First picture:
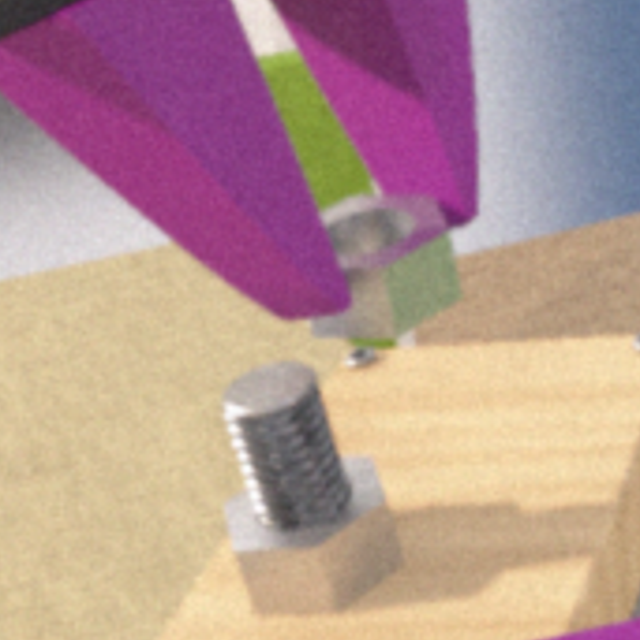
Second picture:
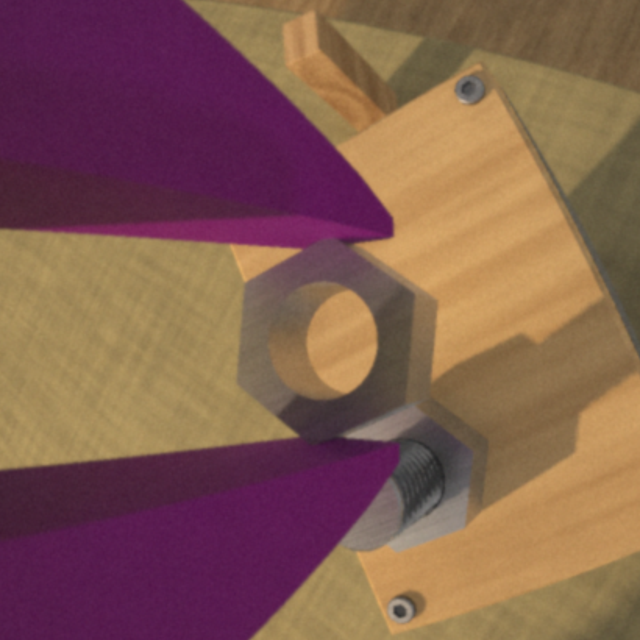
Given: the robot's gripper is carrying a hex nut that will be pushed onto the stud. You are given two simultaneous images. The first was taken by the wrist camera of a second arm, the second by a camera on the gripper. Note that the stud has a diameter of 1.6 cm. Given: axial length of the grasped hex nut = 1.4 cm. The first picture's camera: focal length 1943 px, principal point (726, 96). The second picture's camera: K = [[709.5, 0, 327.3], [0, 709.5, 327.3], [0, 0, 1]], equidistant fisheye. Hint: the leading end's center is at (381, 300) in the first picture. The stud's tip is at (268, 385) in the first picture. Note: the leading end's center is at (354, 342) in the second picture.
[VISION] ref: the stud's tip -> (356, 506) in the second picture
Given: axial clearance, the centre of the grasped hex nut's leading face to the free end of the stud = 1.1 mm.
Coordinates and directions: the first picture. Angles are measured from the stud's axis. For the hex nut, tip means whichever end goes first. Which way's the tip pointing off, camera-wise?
Away from the camera.

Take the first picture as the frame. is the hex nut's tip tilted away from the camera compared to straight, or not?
yes

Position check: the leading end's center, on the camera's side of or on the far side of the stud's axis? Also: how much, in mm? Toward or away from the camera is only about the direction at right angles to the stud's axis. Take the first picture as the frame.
15.5 mm to the far side

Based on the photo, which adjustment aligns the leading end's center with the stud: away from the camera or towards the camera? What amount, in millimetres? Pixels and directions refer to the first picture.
15.5 mm towards

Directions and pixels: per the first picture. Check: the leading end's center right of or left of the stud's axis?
right

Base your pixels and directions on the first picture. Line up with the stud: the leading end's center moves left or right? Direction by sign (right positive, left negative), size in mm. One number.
-21.4

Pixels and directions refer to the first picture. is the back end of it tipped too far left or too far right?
right

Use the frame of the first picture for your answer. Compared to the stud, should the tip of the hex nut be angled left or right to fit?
Right.
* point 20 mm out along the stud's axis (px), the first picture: (235, 278)
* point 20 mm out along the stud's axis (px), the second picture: (297, 538)
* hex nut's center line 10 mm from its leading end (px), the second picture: (330, 341)
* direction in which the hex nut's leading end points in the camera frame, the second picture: [0.38, 0.03, 0.93]
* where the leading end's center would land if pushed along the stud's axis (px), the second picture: (357, 342)
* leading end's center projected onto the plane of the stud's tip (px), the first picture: (382, 305)
